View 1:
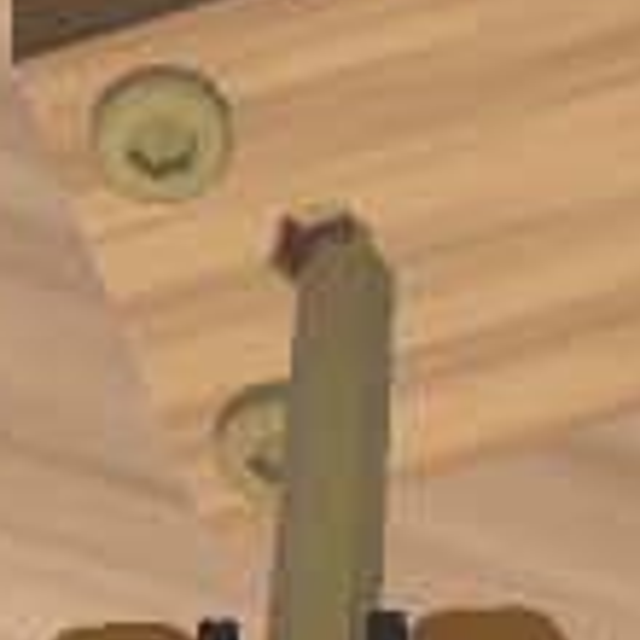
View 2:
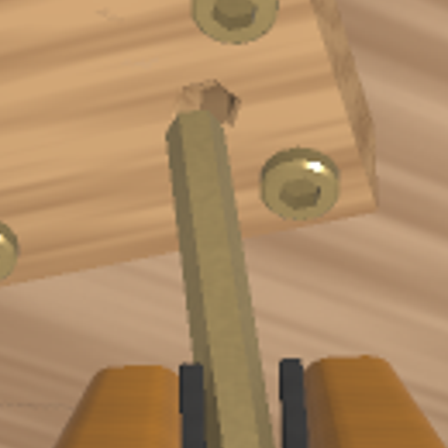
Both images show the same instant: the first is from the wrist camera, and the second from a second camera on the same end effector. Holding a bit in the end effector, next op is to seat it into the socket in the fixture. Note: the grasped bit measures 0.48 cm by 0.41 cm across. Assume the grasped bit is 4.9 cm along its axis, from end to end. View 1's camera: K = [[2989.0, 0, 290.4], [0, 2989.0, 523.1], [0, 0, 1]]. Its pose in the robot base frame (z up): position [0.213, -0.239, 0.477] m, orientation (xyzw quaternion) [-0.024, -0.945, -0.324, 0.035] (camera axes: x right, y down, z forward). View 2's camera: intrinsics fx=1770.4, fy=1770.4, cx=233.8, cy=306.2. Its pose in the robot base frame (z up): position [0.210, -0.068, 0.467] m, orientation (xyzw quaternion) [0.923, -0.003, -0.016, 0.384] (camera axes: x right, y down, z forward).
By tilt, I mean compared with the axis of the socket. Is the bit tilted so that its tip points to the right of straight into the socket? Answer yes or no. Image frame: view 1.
yes
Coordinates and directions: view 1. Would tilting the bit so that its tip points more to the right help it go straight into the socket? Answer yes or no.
no
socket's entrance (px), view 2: (205, 108)
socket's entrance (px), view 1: (325, 247)
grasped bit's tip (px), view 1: (347, 274)
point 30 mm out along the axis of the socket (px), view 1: (391, 636)
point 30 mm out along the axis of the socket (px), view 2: (188, 378)
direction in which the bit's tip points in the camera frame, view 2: [-0.11, -0.70, 0.70]
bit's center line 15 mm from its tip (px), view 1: (334, 458)
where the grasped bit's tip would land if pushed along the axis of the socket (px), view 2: (195, 108)
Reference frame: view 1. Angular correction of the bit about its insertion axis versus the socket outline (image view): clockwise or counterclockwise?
counterclockwise
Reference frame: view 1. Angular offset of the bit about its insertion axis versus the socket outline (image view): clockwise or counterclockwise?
clockwise
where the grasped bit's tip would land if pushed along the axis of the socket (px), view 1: (342, 246)
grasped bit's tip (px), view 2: (194, 128)
